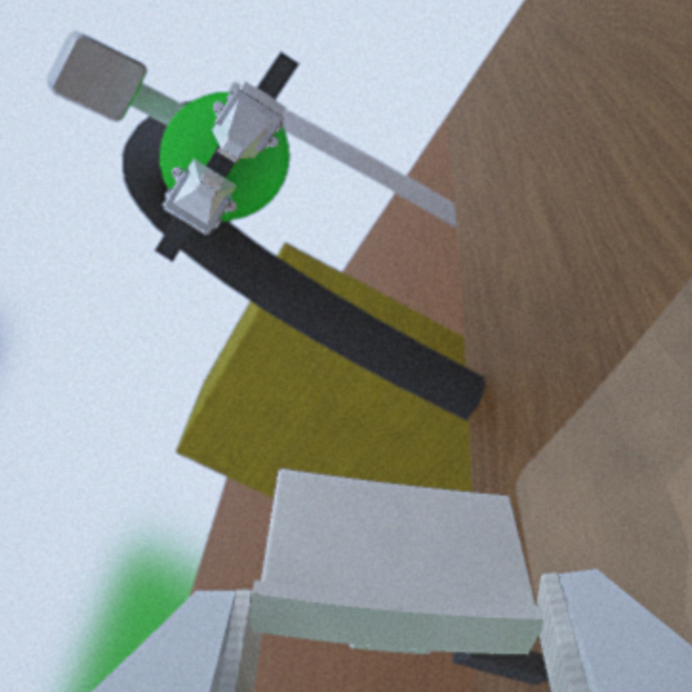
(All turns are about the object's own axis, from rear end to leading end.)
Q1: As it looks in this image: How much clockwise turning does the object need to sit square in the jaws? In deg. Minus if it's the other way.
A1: -13

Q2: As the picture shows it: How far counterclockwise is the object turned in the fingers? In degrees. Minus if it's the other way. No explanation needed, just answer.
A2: -13

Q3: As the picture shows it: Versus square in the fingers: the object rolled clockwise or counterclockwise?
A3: Clockwise

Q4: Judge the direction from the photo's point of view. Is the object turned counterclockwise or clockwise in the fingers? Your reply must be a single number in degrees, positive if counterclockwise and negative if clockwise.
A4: -13
